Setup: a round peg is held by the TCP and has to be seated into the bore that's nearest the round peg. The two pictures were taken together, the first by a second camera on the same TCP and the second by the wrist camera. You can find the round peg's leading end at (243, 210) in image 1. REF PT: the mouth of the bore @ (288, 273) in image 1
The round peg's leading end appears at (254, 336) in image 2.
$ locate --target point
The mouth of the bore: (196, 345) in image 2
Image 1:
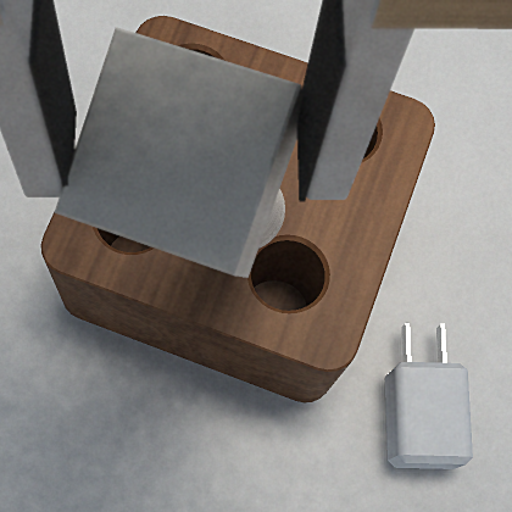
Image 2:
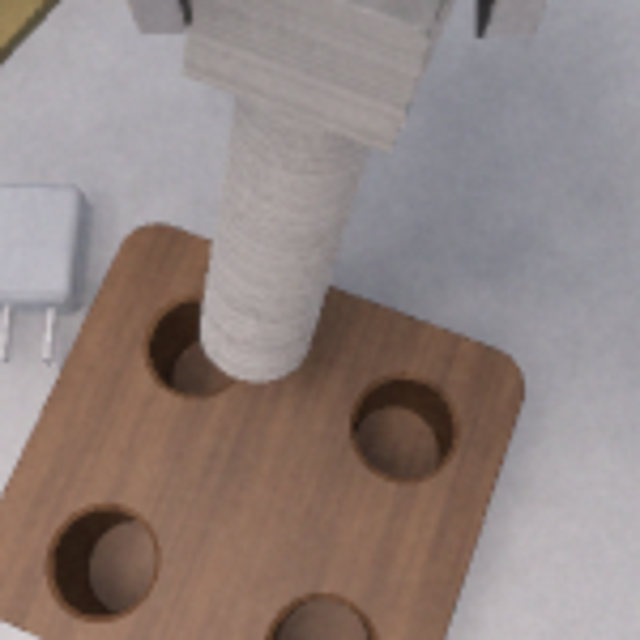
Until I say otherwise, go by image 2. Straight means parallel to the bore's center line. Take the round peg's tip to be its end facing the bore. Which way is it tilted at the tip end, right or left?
left
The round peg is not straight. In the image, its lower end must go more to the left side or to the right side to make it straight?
right
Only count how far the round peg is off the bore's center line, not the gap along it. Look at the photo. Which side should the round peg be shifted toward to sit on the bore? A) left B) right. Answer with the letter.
A
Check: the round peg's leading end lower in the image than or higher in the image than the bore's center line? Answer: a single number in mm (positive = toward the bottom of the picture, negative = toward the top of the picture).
+6.3
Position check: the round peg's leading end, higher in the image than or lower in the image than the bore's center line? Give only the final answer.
Lower
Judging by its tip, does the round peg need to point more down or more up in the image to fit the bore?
up
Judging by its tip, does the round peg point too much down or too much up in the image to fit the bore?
down
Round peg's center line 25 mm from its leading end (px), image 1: (234, 201)
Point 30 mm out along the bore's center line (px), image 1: (300, 241)
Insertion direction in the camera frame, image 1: [0.01, 0.26, 0.97]
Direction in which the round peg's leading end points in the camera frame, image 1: [0.18, -0.03, 0.98]
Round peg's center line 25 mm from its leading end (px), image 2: (269, 272)
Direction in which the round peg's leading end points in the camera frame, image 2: [-0.16, 0.60, 0.79]
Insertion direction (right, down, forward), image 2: [0.01, 0.35, 0.94]
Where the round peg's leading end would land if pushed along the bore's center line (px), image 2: (264, 371)
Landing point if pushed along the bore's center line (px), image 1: (236, 255)
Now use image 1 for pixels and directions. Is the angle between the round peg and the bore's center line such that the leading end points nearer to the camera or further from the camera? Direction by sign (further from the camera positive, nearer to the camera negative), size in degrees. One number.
+18.9
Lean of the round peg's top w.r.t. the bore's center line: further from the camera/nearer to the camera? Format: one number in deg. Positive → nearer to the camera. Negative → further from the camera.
+18.9
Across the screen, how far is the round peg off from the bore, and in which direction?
17.7 mm to the left
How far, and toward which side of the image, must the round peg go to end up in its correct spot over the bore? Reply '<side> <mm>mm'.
right 17.7mm
